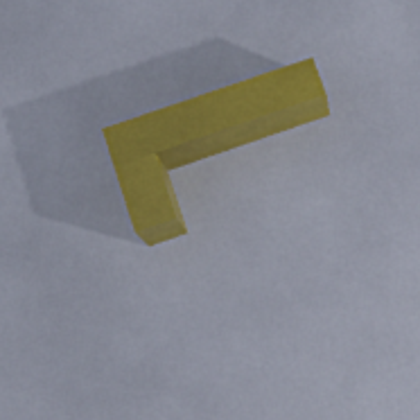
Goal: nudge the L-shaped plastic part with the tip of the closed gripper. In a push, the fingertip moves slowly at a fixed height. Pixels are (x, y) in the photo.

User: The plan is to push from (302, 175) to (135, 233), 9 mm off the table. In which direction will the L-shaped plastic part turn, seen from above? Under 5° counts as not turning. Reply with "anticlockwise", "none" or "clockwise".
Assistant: clockwise
